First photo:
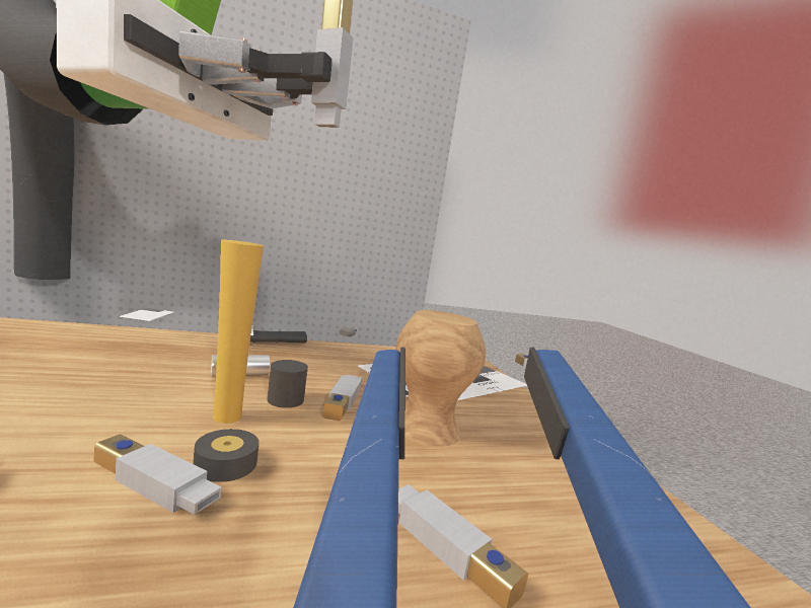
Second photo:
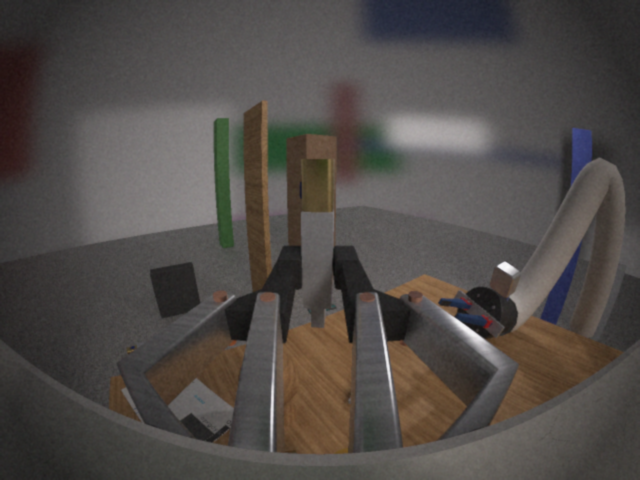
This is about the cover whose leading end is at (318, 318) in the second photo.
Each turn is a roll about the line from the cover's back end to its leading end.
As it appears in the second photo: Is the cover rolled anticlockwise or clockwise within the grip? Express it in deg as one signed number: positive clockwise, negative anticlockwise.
4.5
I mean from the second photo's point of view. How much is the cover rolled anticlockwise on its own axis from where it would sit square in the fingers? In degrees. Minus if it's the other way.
-4.5
